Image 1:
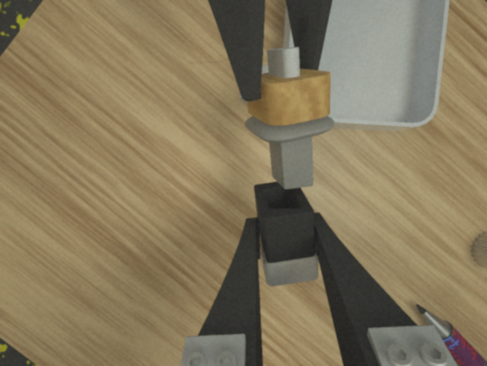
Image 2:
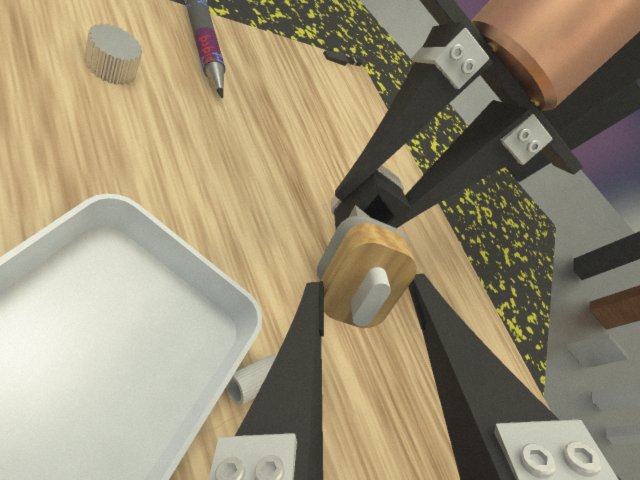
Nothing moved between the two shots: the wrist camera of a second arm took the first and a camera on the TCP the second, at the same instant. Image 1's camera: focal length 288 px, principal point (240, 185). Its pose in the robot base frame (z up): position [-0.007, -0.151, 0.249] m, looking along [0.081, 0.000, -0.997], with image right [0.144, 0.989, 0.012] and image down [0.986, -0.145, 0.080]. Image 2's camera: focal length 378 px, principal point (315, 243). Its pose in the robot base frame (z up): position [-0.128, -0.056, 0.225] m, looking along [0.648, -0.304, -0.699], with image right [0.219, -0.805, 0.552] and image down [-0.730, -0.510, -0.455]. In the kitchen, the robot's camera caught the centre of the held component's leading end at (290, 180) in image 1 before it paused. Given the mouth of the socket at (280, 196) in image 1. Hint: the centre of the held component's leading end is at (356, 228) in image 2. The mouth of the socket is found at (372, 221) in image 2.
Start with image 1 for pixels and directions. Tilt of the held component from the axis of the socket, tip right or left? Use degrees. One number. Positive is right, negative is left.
0
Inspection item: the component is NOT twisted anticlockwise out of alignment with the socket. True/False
False
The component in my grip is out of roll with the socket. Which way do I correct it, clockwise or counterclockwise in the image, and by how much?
Clockwise, by 12°.
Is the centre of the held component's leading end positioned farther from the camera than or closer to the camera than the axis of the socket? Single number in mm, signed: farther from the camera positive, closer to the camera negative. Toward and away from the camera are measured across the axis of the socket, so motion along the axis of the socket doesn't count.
8
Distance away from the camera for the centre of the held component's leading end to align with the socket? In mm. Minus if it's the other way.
-8
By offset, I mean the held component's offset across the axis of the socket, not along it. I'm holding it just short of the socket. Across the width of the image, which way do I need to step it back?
To the left.
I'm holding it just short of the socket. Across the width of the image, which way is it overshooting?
To the right.
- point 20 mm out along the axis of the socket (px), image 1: (277, 158)
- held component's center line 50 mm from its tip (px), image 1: (283, 73)
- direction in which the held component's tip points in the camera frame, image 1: [0.13, 0.89, 0.44]
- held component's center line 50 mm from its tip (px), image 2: (368, 289)
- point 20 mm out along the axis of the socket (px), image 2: (378, 241)
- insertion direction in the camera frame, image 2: [0.00, -0.51, 0.86]
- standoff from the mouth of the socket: 5 mm
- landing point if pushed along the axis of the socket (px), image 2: (355, 223)
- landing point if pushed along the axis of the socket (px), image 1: (290, 188)
